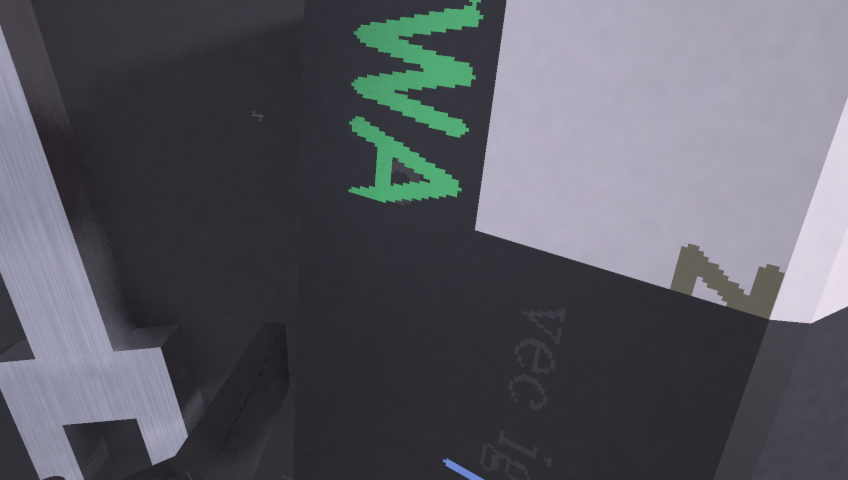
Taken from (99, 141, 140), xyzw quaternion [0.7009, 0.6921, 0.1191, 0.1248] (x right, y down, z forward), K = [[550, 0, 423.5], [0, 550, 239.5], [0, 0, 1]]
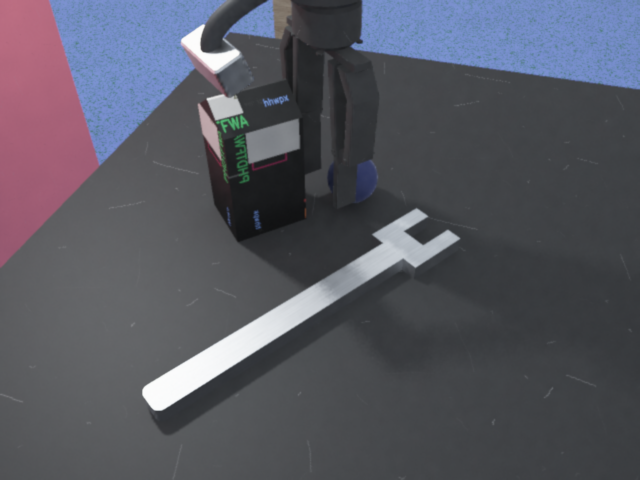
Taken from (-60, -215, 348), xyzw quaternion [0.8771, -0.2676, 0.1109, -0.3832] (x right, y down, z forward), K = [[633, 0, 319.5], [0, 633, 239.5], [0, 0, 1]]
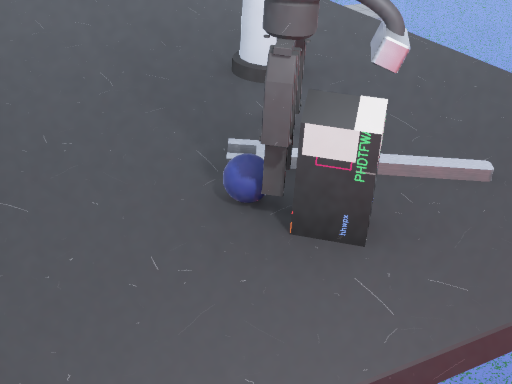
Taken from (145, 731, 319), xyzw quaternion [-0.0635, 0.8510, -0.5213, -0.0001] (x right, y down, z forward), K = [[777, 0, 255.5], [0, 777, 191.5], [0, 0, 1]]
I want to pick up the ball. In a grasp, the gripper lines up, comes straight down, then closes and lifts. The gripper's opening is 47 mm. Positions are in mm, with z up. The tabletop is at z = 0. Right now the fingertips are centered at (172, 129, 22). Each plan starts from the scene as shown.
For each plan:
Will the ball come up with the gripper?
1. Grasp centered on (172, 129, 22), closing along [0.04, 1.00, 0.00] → No.
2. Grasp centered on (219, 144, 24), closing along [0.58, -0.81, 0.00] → No.
